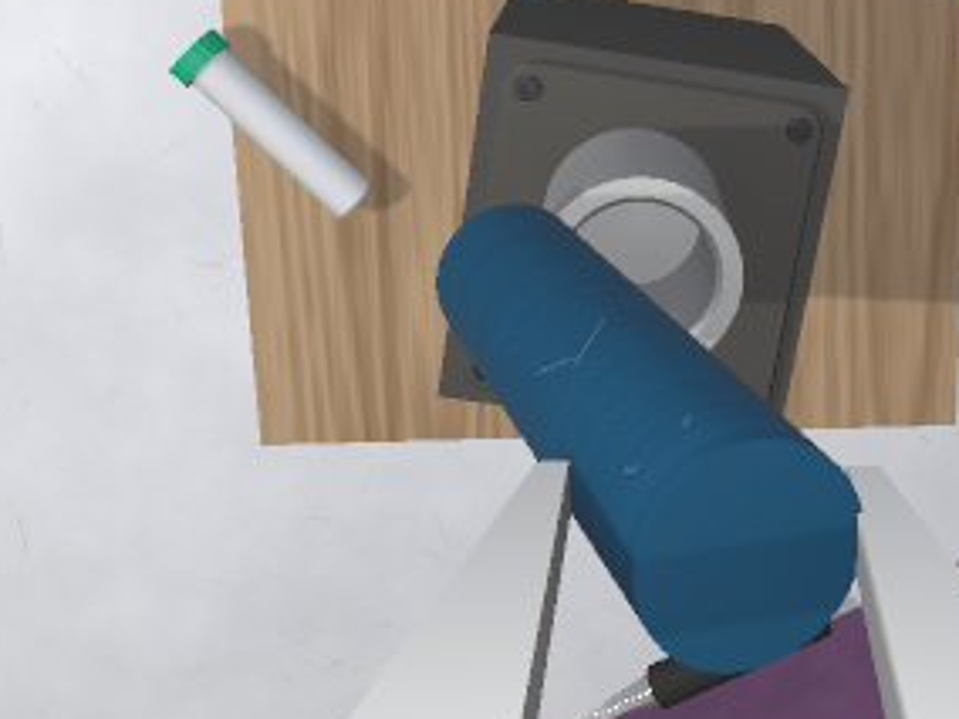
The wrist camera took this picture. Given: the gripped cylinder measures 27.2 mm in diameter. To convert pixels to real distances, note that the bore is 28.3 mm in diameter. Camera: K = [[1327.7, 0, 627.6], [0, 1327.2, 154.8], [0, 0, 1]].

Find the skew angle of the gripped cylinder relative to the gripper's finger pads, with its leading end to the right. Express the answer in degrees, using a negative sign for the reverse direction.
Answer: -22
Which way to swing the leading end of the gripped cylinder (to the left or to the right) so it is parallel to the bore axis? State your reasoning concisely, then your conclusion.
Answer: Leading end at [511, 277]
50 mm back along its center line: [601, 381]
If it were straight, that would be at [489, 389]
The difference has a component of 110.4 px to the right
At about 7.07 px/mm, that's 110.4 / 7.07 = 15.6 mm
Its rear end leans asin(15.6 / 50) = 18° that way, so its leading end points to the left
So: right
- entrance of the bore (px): [639, 278]
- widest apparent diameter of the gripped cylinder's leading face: 154 px
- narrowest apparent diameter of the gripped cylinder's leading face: 140 px
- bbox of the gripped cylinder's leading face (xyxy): [436, 203, 584, 350]
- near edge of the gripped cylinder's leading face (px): [514, 203]
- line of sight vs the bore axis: 18°
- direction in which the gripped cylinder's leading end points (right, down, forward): [-0.34, -0.21, 0.92]
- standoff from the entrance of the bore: 5.3 mm
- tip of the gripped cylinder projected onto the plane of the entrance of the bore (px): [513, 268]
